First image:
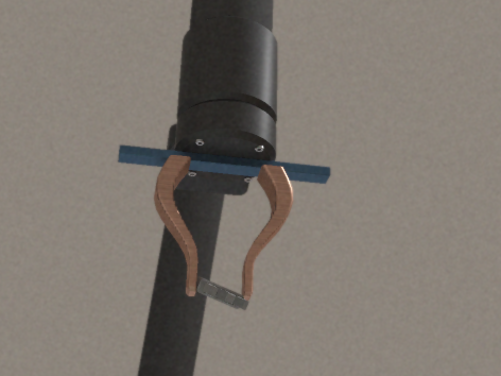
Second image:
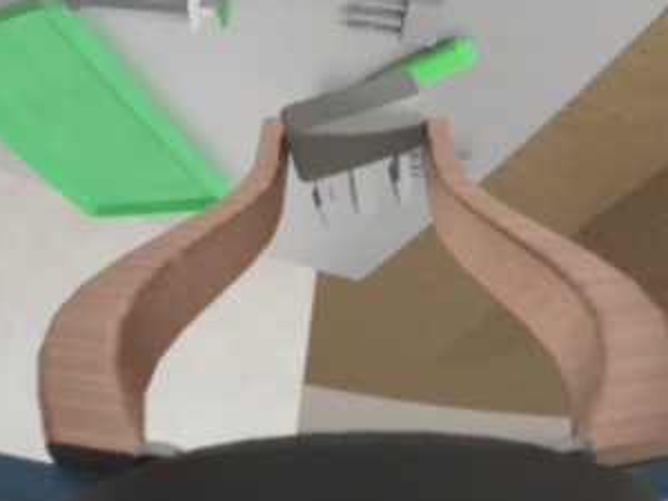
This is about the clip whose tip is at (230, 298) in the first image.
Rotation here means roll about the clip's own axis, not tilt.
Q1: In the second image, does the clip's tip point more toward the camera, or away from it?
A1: Away
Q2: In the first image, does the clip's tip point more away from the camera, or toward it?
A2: Toward
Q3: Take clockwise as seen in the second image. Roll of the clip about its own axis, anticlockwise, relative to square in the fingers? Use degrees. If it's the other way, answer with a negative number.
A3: +18.2
